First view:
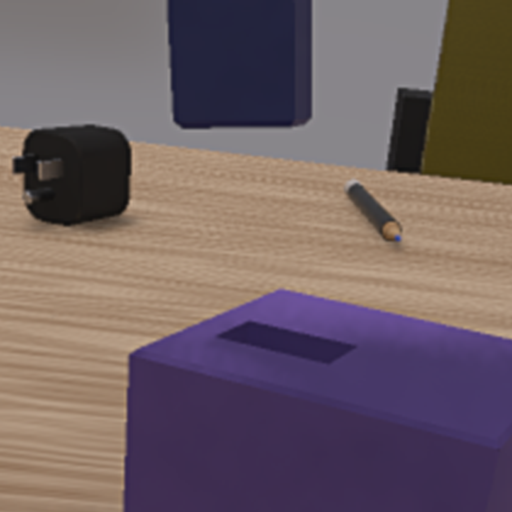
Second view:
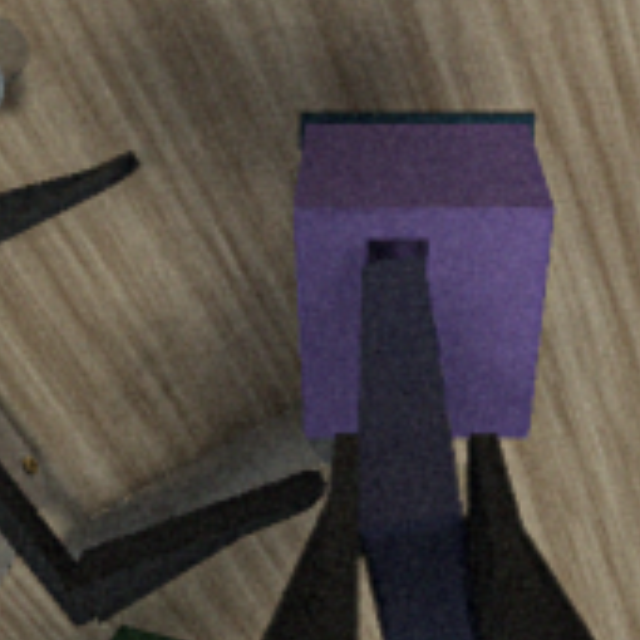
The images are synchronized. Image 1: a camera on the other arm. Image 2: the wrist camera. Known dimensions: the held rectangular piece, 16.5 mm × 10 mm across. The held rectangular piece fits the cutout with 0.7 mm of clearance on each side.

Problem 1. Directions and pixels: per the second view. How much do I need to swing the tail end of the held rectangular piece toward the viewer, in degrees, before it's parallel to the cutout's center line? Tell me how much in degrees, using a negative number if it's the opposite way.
-8
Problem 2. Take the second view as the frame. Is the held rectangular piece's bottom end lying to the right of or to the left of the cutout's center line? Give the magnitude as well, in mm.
right, 0.6 mm
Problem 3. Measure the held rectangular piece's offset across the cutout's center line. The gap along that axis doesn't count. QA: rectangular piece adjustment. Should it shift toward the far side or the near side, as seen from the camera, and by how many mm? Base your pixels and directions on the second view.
Far side, 9.7 mm
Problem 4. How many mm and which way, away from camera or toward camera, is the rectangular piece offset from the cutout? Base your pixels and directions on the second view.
9.7 mm toward the camera.
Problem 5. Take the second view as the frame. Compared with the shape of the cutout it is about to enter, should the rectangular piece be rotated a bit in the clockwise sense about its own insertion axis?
Yes
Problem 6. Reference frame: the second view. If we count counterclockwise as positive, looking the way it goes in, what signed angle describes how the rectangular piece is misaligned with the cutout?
11°
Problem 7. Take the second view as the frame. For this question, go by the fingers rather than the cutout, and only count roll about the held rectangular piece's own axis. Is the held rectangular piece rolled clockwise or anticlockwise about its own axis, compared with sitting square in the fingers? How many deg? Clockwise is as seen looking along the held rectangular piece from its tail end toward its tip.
anticlockwise, 11°
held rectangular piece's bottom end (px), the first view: (244, 127)
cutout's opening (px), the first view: (287, 341)
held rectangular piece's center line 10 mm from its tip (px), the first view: (241, 43)
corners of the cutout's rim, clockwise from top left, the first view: (213, 336), (249, 320), (358, 346), (328, 364)
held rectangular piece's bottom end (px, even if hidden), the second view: (401, 306)
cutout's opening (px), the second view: (397, 283)
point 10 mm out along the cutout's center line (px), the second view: (397, 308)
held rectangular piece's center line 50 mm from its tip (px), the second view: (412, 452)
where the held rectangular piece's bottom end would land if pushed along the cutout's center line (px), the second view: (398, 234)
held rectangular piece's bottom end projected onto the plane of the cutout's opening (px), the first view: (227, 326)
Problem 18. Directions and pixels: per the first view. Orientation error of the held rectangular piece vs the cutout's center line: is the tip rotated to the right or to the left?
right
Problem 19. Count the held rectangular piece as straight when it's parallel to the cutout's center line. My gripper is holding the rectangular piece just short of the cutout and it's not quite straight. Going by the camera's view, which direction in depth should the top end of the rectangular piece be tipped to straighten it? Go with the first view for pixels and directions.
Toward the camera
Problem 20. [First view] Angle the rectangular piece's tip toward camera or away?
away
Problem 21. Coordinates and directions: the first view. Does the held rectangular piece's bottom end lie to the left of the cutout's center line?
yes
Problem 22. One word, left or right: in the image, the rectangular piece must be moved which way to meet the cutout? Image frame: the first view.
right
